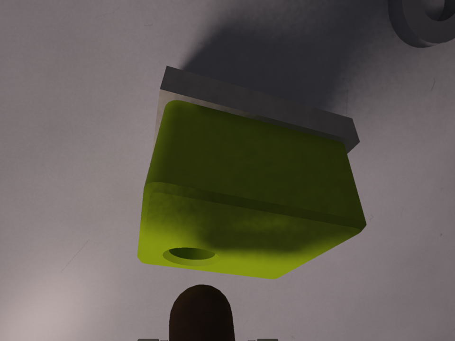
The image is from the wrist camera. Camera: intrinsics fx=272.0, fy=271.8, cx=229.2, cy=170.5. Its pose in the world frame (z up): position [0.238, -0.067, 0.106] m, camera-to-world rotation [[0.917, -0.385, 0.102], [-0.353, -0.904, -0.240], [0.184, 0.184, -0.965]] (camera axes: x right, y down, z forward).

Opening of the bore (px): (191, 257)
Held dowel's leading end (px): (199, 285)
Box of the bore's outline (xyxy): [168, 249, 214, 264]
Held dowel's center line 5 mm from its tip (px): (200, 309)
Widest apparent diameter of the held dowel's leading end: 12 px
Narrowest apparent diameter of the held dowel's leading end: 3 px
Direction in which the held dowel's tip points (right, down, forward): [-0.12, -0.80, 0.58]
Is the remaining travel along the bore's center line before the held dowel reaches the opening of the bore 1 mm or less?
No
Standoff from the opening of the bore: 11.4 mm
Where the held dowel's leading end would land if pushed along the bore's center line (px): (204, 239)
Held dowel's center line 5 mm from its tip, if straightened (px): (197, 309)
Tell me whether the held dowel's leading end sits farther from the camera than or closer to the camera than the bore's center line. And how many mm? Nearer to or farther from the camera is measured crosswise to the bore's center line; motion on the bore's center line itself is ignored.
Closer, 15.6 mm
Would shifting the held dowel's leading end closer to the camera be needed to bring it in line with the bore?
No
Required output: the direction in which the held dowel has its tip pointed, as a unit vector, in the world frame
[0.26, 0.63, -0.73]
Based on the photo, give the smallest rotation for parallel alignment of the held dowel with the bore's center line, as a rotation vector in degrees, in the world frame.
[-1, -6, -6]
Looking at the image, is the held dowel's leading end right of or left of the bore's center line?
Right
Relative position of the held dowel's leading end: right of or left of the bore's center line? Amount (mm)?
Right, 2.9 mm
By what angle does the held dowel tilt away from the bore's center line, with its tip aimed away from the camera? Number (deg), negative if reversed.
1
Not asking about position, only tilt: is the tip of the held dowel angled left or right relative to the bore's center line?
Left
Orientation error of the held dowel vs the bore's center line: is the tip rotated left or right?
Left
